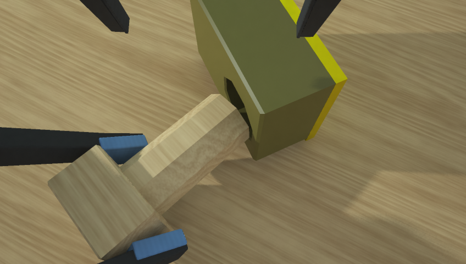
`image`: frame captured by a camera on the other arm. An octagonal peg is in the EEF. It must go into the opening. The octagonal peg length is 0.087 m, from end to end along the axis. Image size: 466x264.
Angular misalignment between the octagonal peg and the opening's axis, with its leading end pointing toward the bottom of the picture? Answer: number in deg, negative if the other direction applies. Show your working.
Leading end at [230, 115]
50 mm back along its center line: [156, 177]
If it were straight, that would be at [141, 152]
The difference has a component of 28.0 px toward the bottom of the picture
At about 1.99 px/mm, that's 28.0 / 1.99 = 14.1 mm
Its tail end leans asin(14.1 / 50) = 16° that way, so its leading end points toward the top of the picture
=> -16
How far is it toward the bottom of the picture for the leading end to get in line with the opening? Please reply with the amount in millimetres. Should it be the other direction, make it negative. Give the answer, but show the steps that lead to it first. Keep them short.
Leading end at [230, 115], opening at [237, 109]
Gap along the axis ≈ 4.8 mm
Pushed straight in, it lands at [238, 112]
Its miss has a component of 3.5 px toward the bottom of the picture
Scale that way ≈ 1.87 px/mm
Offset = 3.5 / 1.87 = 1.9 mm
=> -1.9
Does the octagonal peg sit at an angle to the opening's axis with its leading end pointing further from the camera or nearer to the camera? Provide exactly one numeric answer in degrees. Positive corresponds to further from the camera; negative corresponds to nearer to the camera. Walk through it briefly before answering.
If it were straight, the octagonal peg would be seen about 80° from end-on
It's seen about 72° from end-on
Its tail end leans 80 - 72 = 8° nearer to the camera, so its leading end points further from the camera
=> 8
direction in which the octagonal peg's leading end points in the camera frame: [0.73, -0.63, 0.28]
